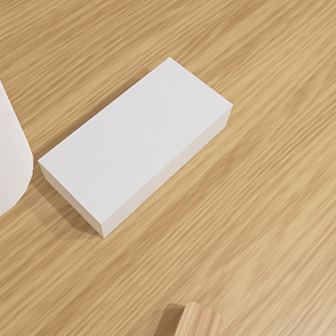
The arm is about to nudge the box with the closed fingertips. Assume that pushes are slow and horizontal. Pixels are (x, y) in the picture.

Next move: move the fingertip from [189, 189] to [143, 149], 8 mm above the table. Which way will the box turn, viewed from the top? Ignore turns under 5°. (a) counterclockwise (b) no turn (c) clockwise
b
